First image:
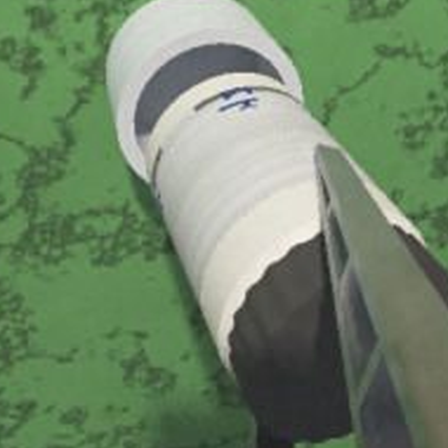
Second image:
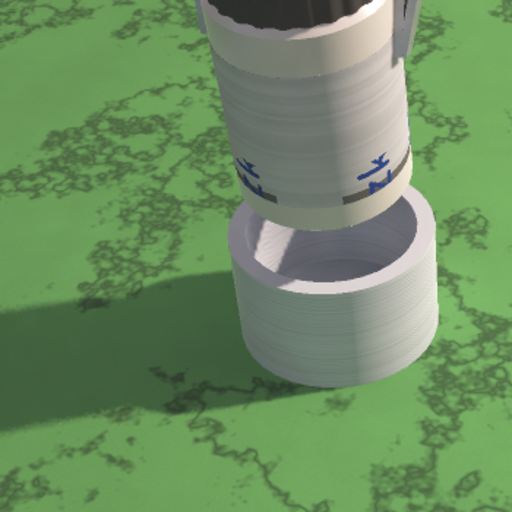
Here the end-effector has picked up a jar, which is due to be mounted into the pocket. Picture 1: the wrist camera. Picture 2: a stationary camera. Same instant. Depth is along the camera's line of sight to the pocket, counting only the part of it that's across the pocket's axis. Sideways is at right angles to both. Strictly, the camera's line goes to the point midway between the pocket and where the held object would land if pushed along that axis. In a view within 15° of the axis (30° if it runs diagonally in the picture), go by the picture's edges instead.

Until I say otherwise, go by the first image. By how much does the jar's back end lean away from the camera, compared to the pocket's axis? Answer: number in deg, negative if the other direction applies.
+3
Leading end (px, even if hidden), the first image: (226, 145)
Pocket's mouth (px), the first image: (213, 116)
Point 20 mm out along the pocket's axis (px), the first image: (228, 147)
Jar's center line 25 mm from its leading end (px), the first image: (256, 193)
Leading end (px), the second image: (326, 176)
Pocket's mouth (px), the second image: (331, 227)
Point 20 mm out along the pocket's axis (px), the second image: (326, 173)
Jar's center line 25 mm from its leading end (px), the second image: (316, 109)
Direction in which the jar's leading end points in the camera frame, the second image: [0.05, 0.67, 0.74]
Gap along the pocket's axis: 18.8 mm
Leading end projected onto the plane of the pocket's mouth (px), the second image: (331, 226)
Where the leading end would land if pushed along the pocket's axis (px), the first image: (211, 116)

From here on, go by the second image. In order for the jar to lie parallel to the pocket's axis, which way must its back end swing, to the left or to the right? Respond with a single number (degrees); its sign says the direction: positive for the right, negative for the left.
+2

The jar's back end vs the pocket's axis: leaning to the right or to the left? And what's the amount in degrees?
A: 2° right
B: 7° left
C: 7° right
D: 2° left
D
